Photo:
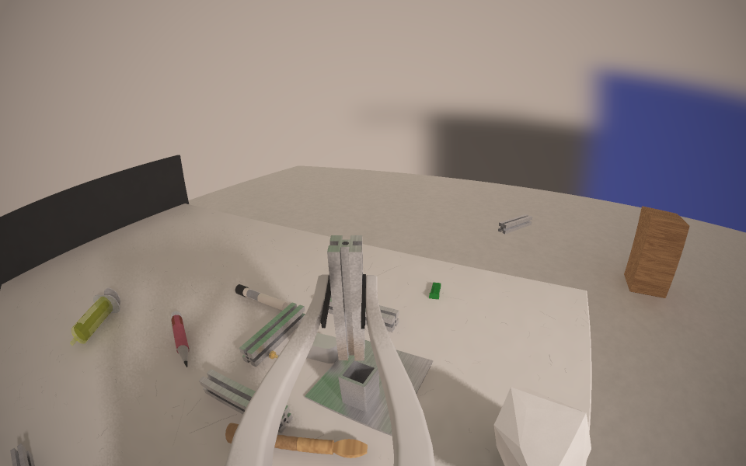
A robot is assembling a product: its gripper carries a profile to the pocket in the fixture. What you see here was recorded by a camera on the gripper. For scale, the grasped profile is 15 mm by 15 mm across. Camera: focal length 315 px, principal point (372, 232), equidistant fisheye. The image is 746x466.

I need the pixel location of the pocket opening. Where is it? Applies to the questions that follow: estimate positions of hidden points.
(358, 371)
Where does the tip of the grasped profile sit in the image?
(352, 351)
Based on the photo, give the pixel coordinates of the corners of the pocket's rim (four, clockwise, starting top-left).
(354, 360), (374, 367), (363, 383), (342, 375)
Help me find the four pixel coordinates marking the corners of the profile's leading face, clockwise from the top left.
(340, 341), (364, 341), (364, 360), (338, 360)
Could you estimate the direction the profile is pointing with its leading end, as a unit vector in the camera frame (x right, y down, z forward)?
[0.00, 0.88, 0.48]
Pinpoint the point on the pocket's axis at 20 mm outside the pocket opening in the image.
(356, 350)
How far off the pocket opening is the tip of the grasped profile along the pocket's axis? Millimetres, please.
23.1 mm
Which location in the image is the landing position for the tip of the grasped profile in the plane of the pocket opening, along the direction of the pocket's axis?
(354, 375)
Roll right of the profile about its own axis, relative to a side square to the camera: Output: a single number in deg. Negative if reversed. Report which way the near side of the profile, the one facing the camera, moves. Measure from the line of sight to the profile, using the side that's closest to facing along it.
-6
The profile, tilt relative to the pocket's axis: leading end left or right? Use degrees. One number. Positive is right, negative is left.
-1
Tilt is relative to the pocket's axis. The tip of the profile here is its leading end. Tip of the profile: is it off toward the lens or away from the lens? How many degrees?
Away from the lens, 7°
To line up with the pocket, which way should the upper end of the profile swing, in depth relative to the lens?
Away from the lens
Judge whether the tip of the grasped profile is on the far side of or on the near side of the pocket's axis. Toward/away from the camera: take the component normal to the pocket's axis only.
near side
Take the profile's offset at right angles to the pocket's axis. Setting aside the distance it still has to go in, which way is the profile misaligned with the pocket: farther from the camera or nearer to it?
Nearer
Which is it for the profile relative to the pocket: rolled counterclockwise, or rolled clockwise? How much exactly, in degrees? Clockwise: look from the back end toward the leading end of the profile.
counterclockwise, 28°
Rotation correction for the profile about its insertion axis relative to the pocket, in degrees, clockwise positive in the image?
+28
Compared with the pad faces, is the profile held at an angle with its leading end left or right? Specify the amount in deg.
0°
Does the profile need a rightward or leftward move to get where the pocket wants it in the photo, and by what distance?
Rightward, 2.6 mm
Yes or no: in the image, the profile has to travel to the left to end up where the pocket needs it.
No
